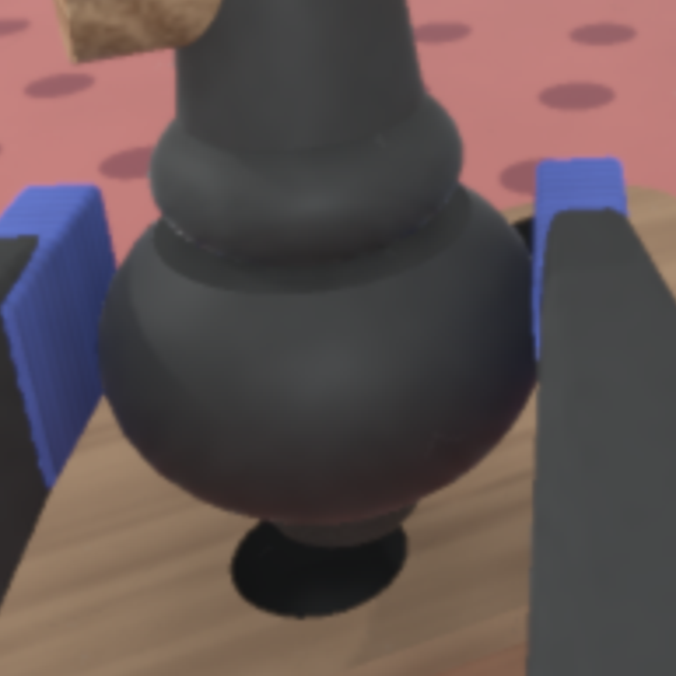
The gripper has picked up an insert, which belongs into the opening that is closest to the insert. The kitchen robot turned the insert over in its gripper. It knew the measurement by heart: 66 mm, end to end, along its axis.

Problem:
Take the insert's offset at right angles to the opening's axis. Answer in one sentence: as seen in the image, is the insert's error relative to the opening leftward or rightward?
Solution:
Its error is rightward.
